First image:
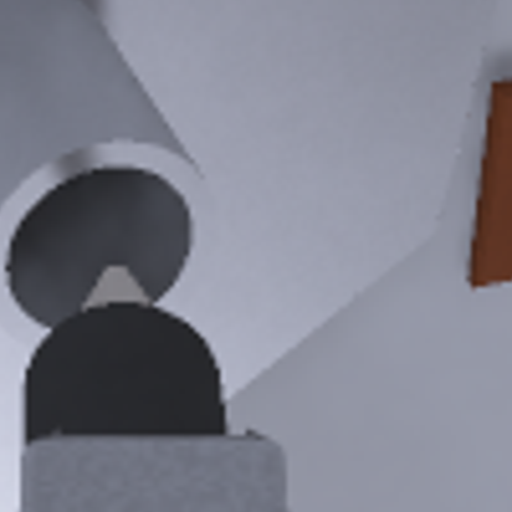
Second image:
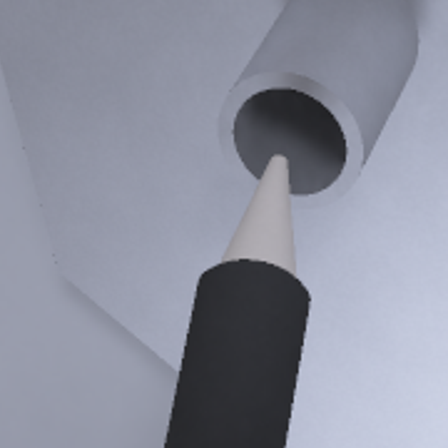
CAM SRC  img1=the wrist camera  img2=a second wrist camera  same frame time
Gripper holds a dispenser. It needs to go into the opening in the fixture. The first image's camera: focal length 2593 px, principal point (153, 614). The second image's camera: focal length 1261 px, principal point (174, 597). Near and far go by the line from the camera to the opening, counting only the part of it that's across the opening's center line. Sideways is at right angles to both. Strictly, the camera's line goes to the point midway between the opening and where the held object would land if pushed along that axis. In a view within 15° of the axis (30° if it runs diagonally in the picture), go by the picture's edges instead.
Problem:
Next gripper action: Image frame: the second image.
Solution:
Tilt the dispenser's rear end 16 degrees left and 13 degrees to the near side, pivoting on its tip. Then guide it straight in.
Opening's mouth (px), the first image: (100, 251)
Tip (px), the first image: (116, 277)
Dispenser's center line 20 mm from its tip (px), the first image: (123, 396)
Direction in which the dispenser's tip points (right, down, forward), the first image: [-0.04, -0.53, 0.85]
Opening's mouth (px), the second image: (289, 143)
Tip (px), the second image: (279, 160)
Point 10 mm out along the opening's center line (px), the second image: (262, 189)
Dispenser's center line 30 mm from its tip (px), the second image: (239, 371)
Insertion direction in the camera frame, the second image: [0.38, -0.76, 0.53]
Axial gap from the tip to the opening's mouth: 4 mm
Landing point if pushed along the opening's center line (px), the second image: (288, 143)
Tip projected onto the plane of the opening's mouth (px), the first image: (100, 251)
